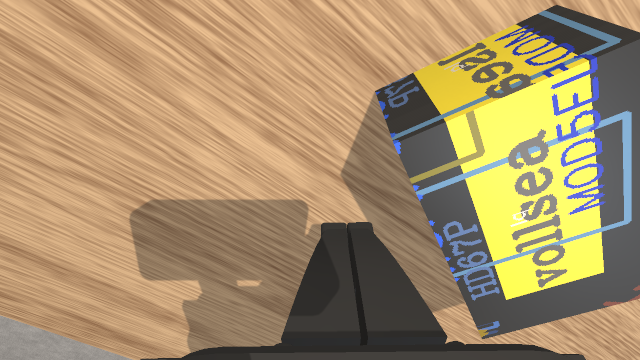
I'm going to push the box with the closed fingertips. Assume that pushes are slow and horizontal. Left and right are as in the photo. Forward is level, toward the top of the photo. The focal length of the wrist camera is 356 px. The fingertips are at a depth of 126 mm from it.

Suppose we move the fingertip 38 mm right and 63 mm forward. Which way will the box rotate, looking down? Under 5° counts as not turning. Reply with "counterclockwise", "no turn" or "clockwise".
clockwise
